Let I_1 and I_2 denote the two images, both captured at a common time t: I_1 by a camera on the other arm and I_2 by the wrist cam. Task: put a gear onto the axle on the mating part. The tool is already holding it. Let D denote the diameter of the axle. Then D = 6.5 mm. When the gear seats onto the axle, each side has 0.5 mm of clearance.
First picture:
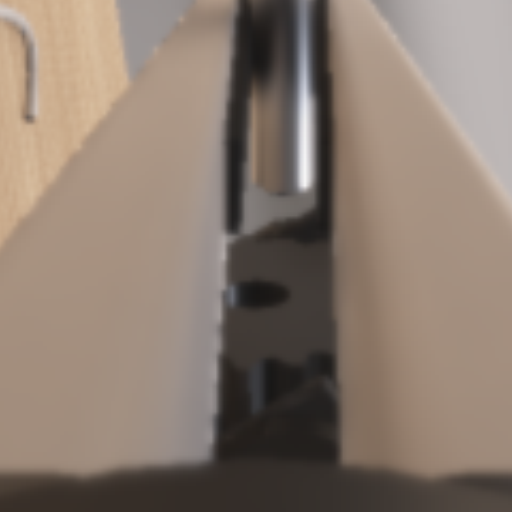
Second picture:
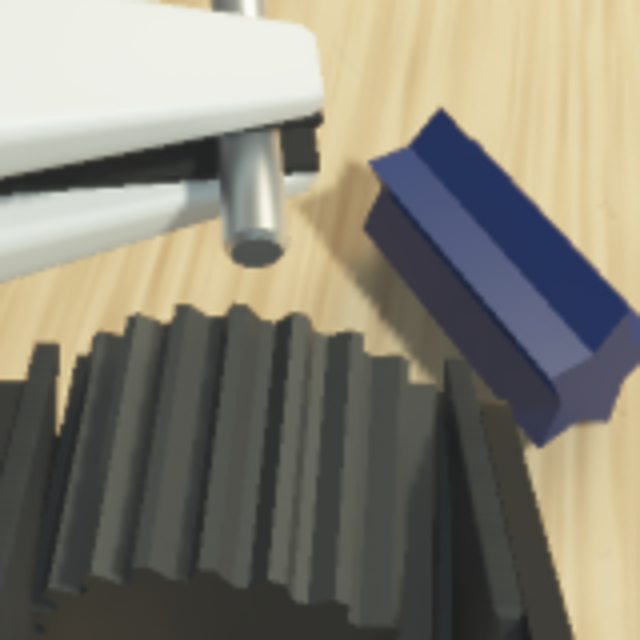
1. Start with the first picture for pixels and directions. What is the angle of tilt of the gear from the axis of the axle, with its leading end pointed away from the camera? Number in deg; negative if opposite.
11

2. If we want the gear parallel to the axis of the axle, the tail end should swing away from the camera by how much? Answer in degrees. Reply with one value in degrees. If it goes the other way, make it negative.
11

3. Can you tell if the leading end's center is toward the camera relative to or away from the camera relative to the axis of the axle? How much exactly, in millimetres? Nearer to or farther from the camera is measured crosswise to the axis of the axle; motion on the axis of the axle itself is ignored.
Toward, 1 mm
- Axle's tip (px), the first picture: (282, 183)
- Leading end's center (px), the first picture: (255, 294)
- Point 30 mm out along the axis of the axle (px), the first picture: (283, 429)
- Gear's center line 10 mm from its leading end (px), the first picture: (256, 385)
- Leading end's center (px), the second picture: (260, 409)
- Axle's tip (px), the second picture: (256, 253)
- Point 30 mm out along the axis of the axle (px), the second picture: (284, 618)
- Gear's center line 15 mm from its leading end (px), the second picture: (239, 600)
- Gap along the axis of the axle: 13 mm
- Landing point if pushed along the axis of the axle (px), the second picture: (250, 270)
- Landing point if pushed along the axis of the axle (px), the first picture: (255, 185)
